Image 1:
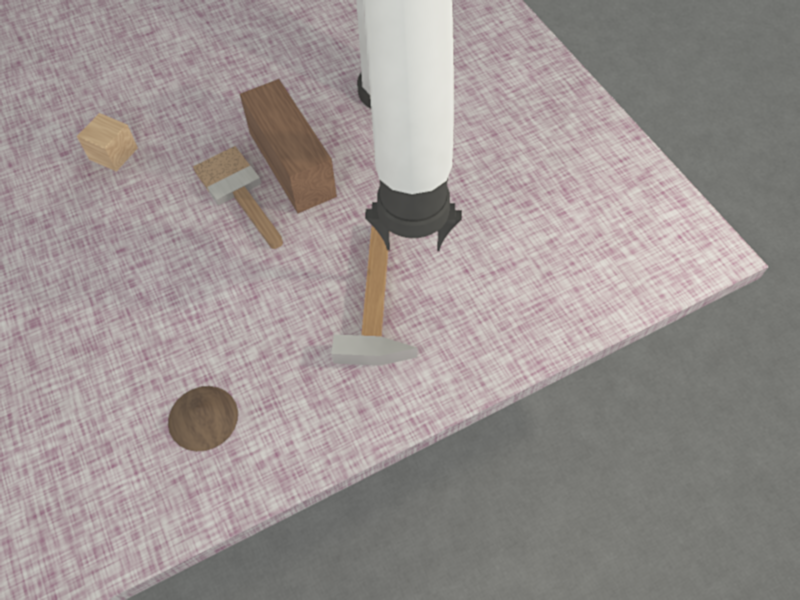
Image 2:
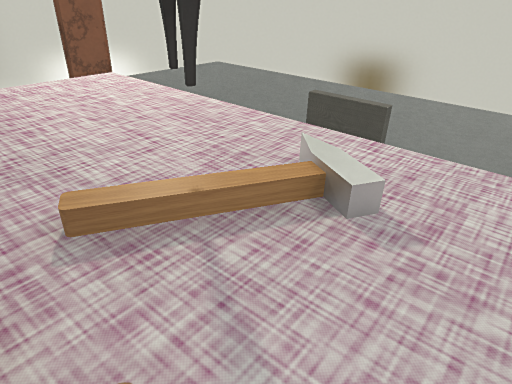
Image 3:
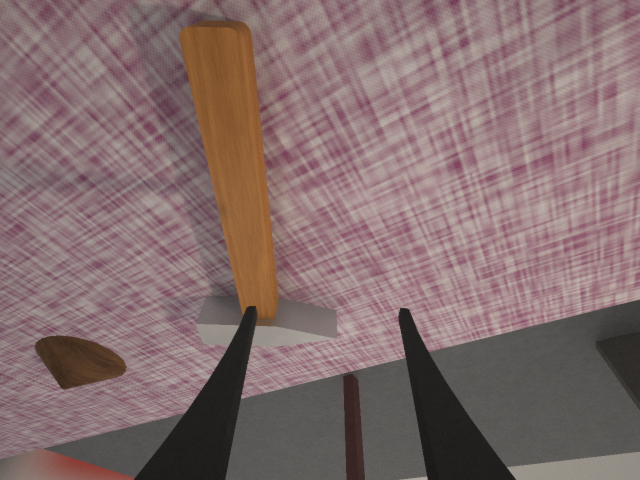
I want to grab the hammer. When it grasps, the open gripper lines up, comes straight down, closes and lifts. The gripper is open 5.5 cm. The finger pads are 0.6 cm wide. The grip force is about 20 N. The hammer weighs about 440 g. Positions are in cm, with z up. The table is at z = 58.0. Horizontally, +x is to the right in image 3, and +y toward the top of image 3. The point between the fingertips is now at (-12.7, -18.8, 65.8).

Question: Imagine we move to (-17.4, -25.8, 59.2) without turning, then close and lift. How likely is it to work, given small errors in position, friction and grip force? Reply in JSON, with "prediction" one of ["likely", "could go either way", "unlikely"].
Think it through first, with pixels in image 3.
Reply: Open fingertips: (218, 293) and (298, 294)
Their height above the table: 1.2 cm
Way in: clear.
The fingers overlap it by 0.7 cm from their tips.
Width at the pads: 2.2 cm
Once gripped, the pads press on it head-on.
Weight: about 440 g
Center of mass: (256, 312), 2.1 cm horizontally from the middle of where it's gripped
The pads can hold that.
Answer: {"prediction": "likely"}

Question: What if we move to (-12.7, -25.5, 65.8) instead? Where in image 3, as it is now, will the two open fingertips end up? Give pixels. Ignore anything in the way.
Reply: (273, 389) and (378, 392)

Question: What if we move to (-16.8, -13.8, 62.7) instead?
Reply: (144, 153) and (294, 153)

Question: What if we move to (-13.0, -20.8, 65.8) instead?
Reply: (255, 339) and (384, 341)

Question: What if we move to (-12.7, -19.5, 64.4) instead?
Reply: (264, 294) and (390, 295)

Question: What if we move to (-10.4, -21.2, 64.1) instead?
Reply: (318, 313) and (434, 314)

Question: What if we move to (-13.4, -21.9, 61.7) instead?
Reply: (265, 284) and (365, 285)

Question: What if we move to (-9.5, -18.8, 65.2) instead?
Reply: (338, 298) and (476, 300)

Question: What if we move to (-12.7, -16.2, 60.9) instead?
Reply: (268, 186) and (390, 187)
